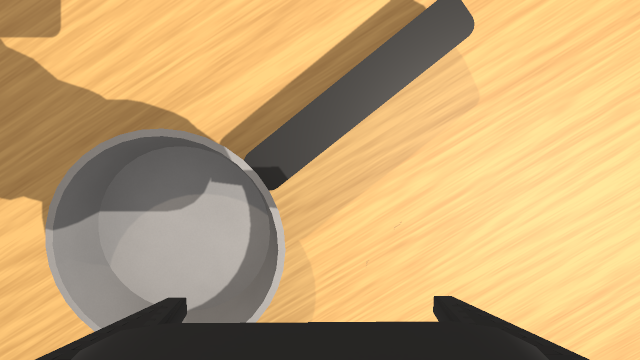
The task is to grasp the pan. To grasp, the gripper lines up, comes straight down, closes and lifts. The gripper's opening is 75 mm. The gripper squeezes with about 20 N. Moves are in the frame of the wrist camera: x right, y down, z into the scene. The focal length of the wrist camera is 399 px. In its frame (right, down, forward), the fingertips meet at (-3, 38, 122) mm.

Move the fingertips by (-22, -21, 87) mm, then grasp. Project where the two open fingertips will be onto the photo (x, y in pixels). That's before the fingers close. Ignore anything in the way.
(201, 213) and (345, 213)

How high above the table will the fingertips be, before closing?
16 mm

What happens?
It swings in the fingers, since they grip too far from its center of mass.

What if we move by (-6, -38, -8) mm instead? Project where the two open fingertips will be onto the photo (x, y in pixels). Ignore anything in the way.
(157, 179) and (421, 179)

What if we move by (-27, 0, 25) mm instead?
(135, 284) and (340, 283)
